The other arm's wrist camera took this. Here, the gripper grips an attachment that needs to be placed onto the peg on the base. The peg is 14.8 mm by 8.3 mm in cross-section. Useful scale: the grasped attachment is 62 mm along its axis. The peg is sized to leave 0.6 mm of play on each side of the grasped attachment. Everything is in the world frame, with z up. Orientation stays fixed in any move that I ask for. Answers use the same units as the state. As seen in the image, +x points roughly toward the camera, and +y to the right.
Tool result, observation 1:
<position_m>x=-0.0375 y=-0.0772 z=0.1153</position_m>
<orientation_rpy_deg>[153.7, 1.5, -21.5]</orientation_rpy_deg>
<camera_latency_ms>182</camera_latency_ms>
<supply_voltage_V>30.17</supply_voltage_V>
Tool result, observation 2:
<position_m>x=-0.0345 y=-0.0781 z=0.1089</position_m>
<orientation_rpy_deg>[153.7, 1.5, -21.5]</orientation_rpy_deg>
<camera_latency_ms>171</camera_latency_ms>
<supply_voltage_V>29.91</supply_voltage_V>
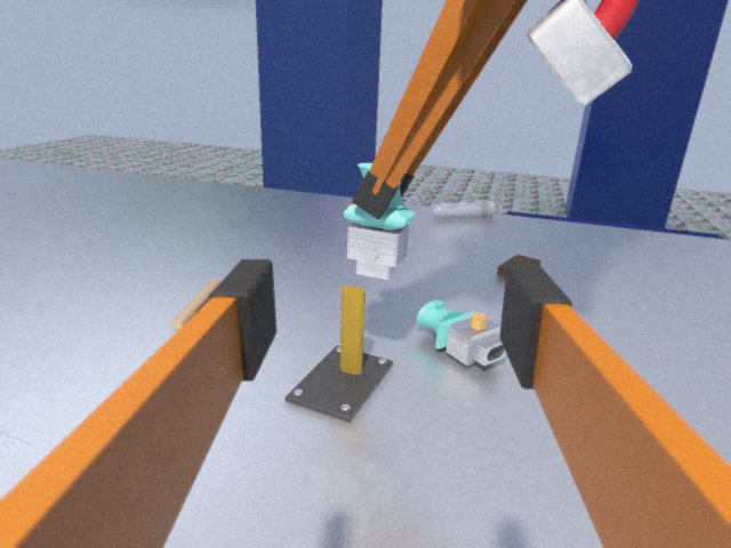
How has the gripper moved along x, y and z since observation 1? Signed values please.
x=0.0030 y=-0.0009 z=-0.0064
